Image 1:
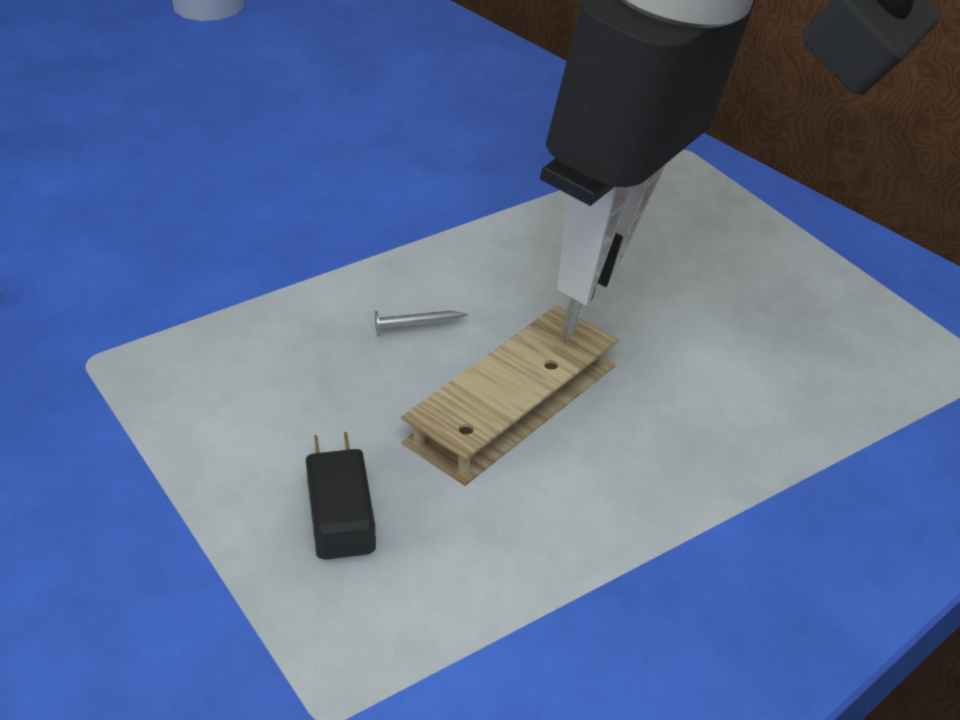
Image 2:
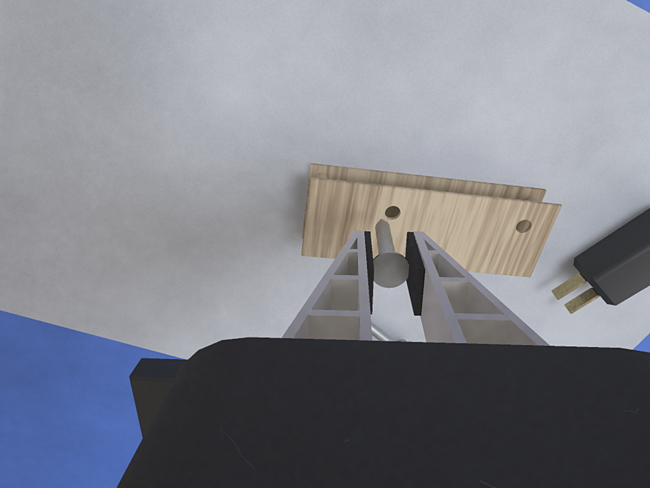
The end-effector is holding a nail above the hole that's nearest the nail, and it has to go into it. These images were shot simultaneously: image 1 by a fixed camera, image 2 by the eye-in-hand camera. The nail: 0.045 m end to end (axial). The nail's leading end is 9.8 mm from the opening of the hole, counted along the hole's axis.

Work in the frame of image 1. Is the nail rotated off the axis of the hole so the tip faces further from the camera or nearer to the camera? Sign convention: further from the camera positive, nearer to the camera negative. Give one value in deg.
0
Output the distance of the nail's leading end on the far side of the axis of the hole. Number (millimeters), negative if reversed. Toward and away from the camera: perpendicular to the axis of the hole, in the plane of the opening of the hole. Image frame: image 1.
4.5
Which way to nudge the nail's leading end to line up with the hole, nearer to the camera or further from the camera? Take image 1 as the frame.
Nearer
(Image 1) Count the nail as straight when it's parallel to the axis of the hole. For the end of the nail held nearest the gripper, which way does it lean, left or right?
right
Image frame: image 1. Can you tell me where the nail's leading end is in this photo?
(563, 342)
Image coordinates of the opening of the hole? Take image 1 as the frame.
(551, 364)
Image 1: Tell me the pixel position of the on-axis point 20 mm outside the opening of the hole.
(553, 330)
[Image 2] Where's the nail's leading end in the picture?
(381, 219)
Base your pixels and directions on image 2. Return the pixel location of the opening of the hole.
(392, 212)
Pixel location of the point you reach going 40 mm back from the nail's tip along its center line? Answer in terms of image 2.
(388, 263)
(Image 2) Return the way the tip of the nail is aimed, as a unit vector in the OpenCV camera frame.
[0.06, -0.39, 0.92]
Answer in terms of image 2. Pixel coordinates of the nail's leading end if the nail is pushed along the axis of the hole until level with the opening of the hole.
(378, 208)
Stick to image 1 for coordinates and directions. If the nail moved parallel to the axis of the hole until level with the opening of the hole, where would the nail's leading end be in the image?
(562, 359)
